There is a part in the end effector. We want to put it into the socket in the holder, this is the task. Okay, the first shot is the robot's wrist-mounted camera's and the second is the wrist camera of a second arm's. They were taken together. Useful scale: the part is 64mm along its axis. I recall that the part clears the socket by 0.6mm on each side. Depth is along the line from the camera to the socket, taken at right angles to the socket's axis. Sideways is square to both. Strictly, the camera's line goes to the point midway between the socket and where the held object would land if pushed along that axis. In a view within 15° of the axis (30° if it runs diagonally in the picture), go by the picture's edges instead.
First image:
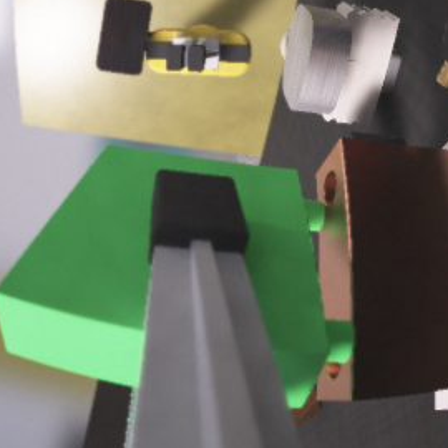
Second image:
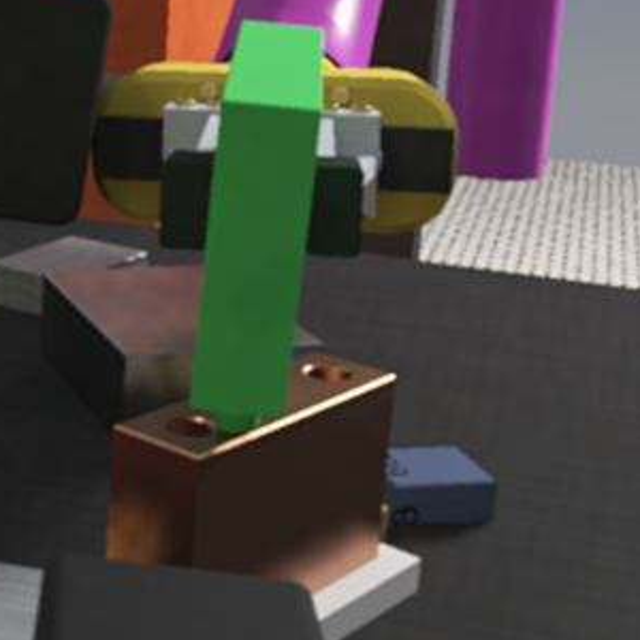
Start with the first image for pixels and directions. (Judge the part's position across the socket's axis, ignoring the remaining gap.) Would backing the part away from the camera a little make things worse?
No

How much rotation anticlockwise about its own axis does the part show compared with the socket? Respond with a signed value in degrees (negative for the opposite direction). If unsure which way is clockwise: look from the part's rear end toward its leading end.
34.3

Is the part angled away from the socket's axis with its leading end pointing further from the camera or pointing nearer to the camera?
Nearer

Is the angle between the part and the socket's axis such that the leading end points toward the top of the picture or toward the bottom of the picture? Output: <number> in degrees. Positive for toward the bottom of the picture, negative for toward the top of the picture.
1.9

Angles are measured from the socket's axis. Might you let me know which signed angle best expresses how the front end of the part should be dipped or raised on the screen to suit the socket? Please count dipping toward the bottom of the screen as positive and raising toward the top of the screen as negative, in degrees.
-1.9°
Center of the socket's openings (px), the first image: [333, 269]
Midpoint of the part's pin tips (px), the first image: [333, 268]
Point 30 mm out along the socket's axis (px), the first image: [215, 260]
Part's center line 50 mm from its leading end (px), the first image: [121, 240]
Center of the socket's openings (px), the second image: [263, 398]
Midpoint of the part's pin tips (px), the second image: [241, 373]
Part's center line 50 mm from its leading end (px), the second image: [269, 133]
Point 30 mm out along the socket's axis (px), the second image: [274, 250]
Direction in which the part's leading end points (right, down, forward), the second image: [-0.07, 0.94, 0.33]
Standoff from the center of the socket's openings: 2.8 mm
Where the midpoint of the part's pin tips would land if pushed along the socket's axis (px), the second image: [240, 387]
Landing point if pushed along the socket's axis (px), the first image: [344, 268]
